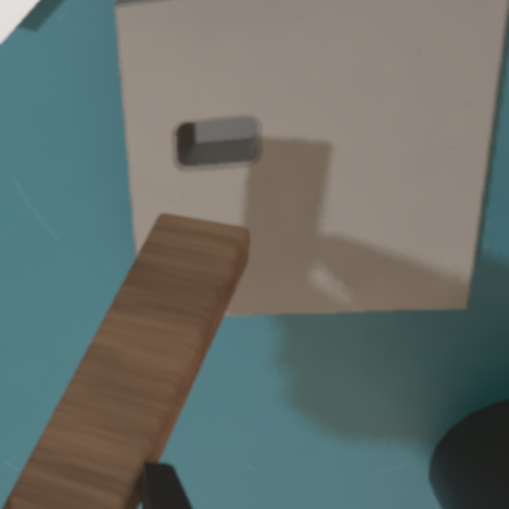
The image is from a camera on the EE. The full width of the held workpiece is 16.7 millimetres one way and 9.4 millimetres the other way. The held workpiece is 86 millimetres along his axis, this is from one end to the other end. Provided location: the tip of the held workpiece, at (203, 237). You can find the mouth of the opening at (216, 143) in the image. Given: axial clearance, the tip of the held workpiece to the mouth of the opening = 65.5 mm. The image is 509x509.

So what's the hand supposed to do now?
Tilt the held workpiece's rear end 15° right and 16° towards the camera, pivoting on its leading end. Roll it 6° counterclockwise, as seen from its rear end. Shift the held workpiece 1.0 mm right and 8.5 mm away from the camera. Then guide it straight in.

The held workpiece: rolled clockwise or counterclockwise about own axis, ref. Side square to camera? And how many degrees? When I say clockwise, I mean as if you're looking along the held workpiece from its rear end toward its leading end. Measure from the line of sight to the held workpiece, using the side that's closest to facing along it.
18° counterclockwise
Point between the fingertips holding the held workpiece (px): (54, 476)
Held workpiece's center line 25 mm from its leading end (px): (156, 334)
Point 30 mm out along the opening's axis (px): (212, 197)
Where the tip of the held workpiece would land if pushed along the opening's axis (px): (214, 109)
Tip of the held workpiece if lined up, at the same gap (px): (206, 278)
